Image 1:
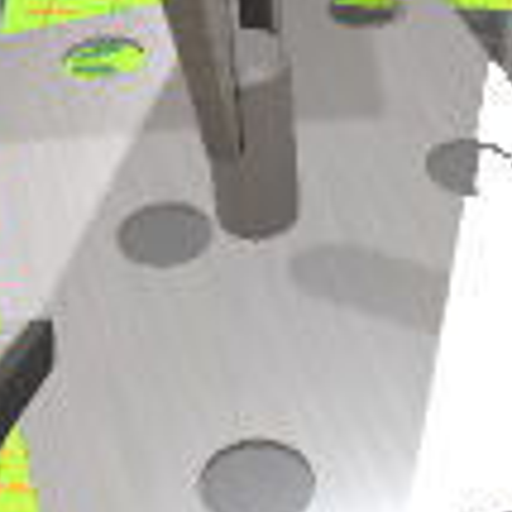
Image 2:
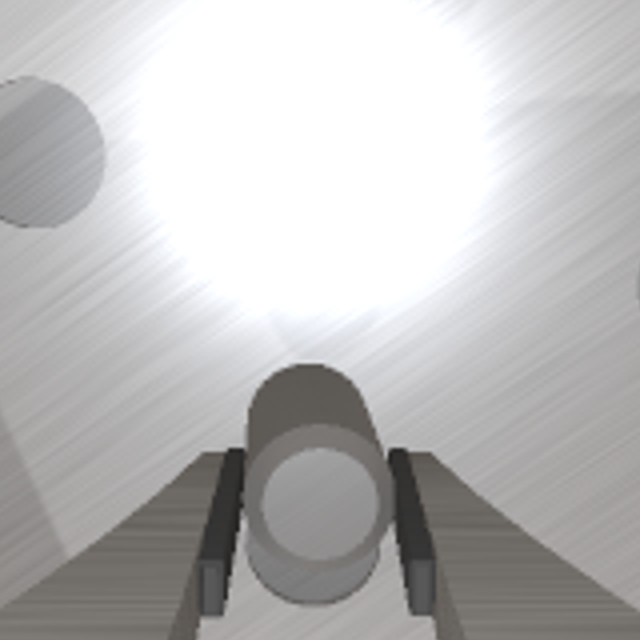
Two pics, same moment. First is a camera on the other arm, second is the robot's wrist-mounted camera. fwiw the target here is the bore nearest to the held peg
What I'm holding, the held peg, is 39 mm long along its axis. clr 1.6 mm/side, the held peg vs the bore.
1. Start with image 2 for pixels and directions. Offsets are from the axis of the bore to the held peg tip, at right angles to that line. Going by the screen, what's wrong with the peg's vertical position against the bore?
It's high
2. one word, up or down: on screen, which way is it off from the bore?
up
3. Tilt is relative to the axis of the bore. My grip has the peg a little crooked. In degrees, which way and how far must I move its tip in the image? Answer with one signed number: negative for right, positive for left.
-2°
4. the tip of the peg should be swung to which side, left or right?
right
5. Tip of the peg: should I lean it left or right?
Right.
